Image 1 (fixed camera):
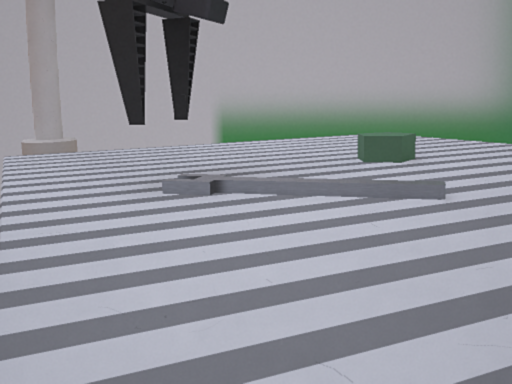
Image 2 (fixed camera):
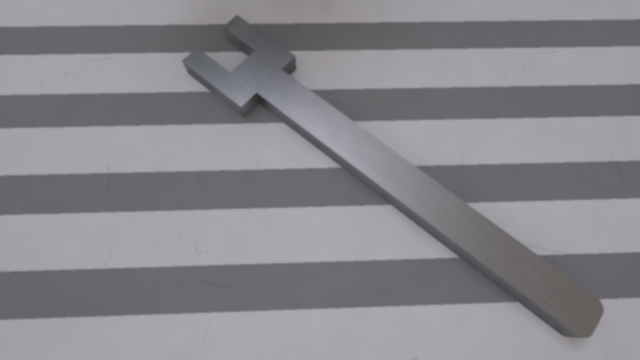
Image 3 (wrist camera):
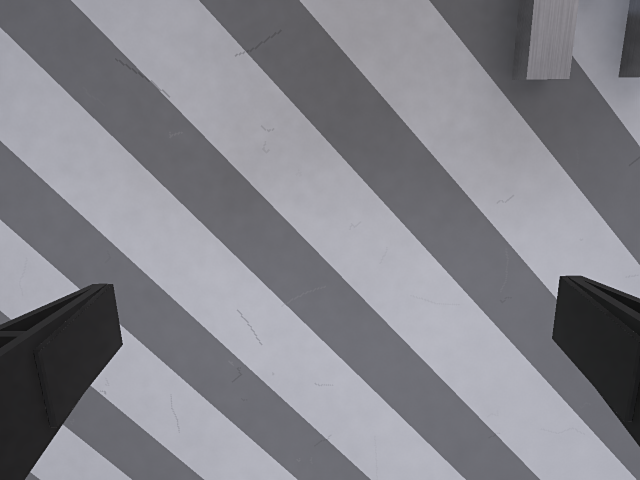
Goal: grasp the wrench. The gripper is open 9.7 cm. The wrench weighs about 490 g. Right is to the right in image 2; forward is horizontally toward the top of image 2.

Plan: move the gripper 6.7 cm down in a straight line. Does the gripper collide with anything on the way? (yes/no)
yes
